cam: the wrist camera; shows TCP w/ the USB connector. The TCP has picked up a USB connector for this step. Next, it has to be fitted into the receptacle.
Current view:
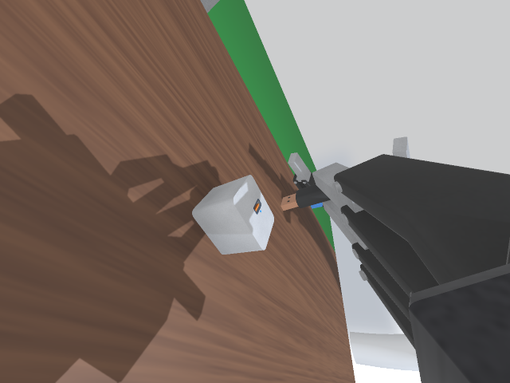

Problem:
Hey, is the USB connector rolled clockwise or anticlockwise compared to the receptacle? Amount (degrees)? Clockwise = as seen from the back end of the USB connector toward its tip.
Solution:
Can't tell exactly from this view: somewhere between 20° clockwise and 9° anticlockwise. I'd look again from closer, or from another side.
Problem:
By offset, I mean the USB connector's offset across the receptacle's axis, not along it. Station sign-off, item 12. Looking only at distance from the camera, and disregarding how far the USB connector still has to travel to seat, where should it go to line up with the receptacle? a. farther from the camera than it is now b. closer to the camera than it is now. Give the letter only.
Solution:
a
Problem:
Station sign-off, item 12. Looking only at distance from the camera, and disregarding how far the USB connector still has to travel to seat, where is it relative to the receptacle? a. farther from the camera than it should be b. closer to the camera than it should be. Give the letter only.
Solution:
b
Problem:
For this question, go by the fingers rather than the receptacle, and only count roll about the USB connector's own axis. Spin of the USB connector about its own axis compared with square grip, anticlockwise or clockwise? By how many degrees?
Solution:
Hard to tell from this view: somewhere between 9° clockwise and 20° anticlockwise. I'd look again from closer, or from another side.
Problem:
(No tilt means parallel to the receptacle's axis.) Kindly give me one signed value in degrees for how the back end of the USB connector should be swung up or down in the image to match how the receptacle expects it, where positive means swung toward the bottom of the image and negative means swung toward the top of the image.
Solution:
+4°
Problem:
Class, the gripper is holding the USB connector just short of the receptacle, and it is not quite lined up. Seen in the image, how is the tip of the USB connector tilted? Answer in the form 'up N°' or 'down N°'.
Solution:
down 4°
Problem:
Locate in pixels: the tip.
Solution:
[282, 204]
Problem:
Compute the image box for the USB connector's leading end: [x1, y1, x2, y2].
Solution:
[280, 197, 285, 211]
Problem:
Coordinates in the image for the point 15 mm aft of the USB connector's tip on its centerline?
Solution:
[302, 198]
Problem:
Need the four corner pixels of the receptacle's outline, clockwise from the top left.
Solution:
[258, 199], [261, 204], [256, 213], [253, 208]
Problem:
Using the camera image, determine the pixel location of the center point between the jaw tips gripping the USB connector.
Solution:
[330, 187]
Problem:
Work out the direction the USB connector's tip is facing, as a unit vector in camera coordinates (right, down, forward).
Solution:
[-0.84, 0.31, 0.44]
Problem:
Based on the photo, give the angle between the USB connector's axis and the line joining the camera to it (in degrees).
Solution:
71
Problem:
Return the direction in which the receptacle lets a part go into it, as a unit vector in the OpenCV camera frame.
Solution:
[-0.85, 0.26, 0.47]
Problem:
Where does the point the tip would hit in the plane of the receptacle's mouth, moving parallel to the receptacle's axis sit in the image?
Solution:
[256, 210]
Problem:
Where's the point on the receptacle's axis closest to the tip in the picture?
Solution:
[283, 199]
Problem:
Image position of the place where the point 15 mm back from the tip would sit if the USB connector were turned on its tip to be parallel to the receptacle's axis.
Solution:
[302, 199]
